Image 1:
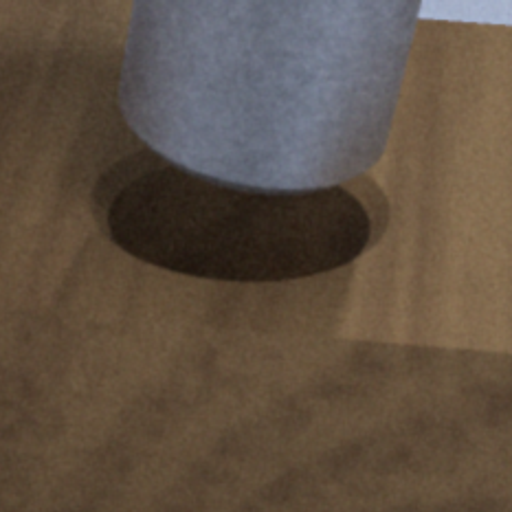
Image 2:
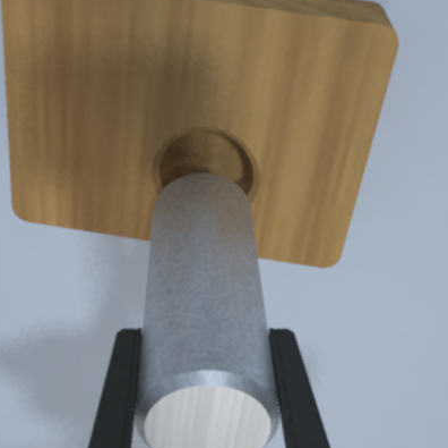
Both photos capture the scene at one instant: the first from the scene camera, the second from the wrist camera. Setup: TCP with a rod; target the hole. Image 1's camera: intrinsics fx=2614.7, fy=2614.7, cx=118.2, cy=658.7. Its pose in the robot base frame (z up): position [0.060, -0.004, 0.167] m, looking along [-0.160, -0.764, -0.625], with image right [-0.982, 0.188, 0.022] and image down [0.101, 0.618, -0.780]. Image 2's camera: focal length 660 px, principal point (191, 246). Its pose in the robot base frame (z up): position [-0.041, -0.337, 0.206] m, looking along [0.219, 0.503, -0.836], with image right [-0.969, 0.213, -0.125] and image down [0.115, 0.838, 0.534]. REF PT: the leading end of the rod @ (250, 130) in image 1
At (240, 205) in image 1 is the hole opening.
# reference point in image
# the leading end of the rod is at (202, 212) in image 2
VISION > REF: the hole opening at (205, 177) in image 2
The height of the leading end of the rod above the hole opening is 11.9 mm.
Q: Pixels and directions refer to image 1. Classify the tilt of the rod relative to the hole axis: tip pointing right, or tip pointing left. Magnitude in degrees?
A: 7.3 degrees left
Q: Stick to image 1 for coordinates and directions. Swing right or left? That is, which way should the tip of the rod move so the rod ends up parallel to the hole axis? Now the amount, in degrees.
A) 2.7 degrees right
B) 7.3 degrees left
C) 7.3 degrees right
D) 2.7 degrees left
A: C
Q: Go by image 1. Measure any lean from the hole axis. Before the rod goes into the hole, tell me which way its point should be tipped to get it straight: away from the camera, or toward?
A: Toward
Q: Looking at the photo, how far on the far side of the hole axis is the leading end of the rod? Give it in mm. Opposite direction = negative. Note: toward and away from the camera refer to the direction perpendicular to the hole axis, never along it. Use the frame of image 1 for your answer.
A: -5.5
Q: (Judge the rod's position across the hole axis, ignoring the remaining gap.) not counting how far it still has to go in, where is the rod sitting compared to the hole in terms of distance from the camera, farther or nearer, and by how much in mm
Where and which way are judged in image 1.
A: nearer, 5.5 mm
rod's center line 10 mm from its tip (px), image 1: (267, 45)
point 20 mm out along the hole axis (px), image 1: (249, 35)
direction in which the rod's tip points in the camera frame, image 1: [-0.15, 0.74, 0.66]
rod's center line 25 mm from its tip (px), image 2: (203, 264)
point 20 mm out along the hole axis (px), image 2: (197, 209)
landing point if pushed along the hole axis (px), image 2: (206, 193)
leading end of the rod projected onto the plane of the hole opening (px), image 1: (244, 230)
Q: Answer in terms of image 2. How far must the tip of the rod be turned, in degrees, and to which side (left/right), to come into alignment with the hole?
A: 7.6 degrees, right
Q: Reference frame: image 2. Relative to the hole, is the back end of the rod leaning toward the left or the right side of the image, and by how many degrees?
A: Toward the right side, 7.6 degrees
